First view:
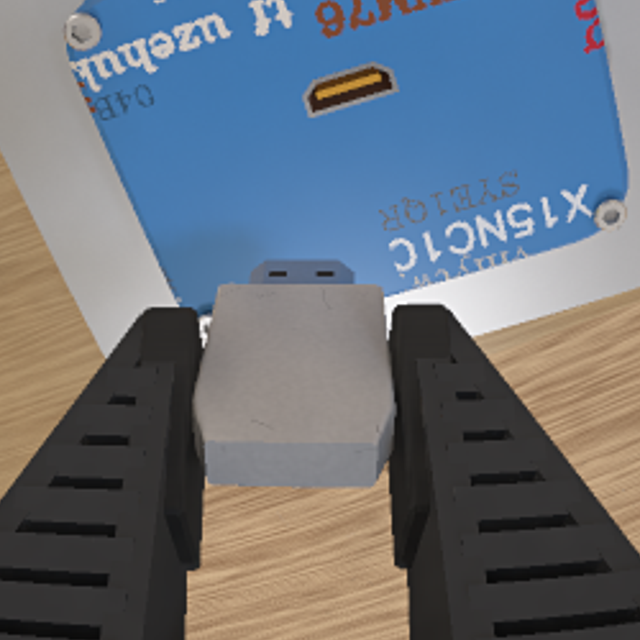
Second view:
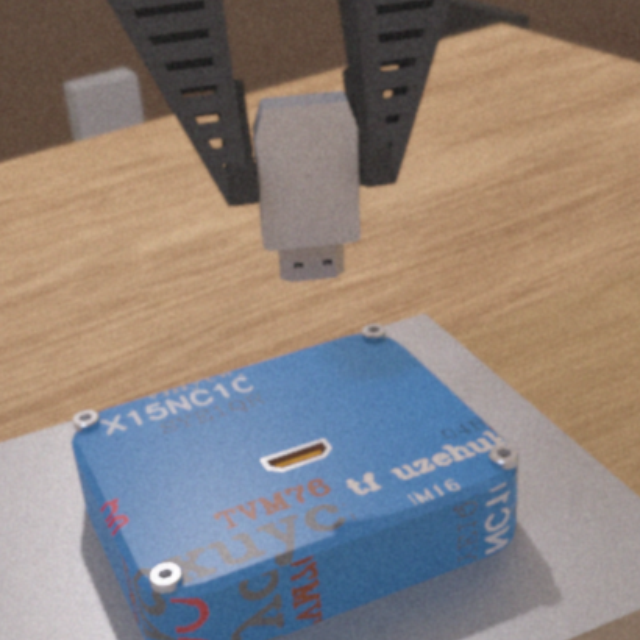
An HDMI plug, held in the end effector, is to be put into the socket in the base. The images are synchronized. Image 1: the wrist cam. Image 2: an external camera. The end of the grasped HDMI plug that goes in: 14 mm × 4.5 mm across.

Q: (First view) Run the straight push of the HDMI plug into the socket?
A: Not yet. Tilt the HDMI plug's rear end 4 deg further from the camera, pivoting on its tip. Turn it 18 deg anticlockwise, as seen from its rear end. Move the HDMI plug 0.8 cm to the right and 1.2 cm nearer to the camera. Then guide it straight in.
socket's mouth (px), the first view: [348, 87]
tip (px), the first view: [302, 274]
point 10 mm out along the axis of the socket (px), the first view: [351, 109]
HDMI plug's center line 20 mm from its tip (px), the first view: [297, 353]
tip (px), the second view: [312, 275]
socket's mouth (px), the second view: [298, 456]
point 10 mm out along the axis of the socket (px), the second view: [294, 420]
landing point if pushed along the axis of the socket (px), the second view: [324, 419]
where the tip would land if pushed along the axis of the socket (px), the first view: [303, 158]
